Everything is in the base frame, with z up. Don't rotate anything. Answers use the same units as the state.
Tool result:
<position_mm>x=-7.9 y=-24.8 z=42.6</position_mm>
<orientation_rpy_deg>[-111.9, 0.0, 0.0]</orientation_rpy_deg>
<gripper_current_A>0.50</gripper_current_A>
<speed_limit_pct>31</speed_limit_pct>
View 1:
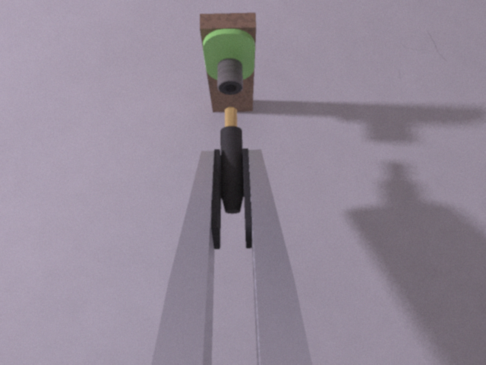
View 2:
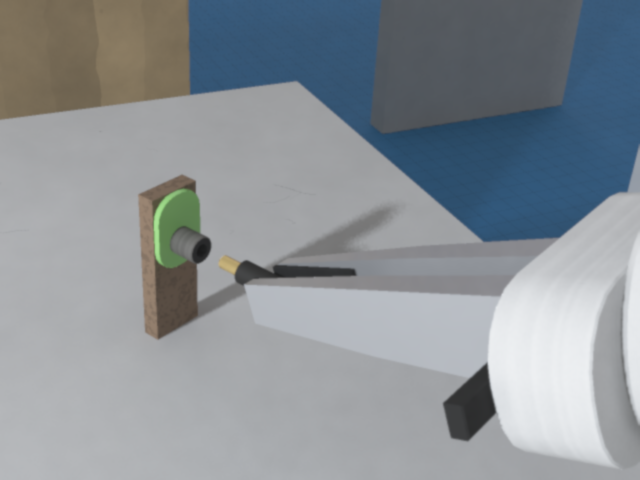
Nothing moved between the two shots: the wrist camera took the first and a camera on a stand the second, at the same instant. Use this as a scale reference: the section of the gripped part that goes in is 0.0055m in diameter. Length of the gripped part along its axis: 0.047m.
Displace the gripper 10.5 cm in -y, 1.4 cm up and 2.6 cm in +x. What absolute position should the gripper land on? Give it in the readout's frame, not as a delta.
x=18.1 y=-129.8 z=56.6
